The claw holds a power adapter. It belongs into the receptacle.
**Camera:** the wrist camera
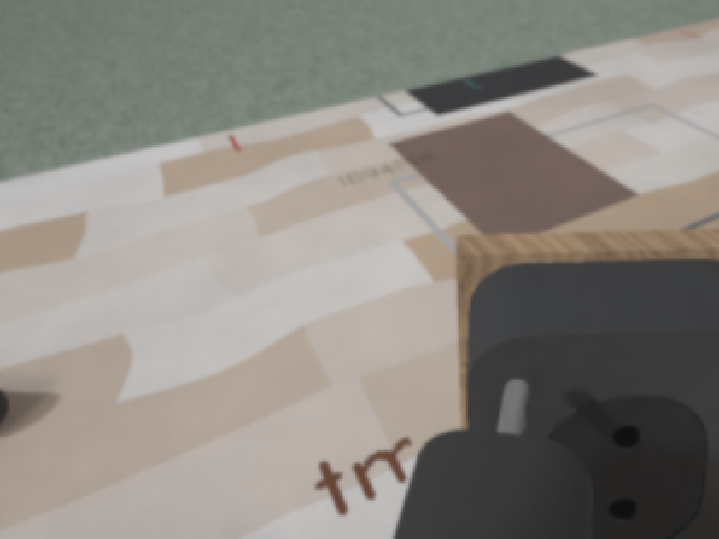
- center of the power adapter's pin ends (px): (518, 430)
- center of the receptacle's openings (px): (625, 475)
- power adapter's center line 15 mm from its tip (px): (506, 511)
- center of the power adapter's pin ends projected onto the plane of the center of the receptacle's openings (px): (515, 387)

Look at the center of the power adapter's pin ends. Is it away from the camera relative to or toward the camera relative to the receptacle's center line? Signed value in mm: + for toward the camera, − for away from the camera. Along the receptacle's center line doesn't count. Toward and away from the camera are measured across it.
25.7

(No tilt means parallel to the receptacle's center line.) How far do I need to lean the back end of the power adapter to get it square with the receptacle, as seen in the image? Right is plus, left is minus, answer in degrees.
10°

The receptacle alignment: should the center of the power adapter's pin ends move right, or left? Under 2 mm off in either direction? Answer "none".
right

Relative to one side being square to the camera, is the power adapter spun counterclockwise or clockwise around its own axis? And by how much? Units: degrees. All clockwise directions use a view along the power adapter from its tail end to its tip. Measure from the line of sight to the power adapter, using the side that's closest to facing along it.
counterclockwise, 7°
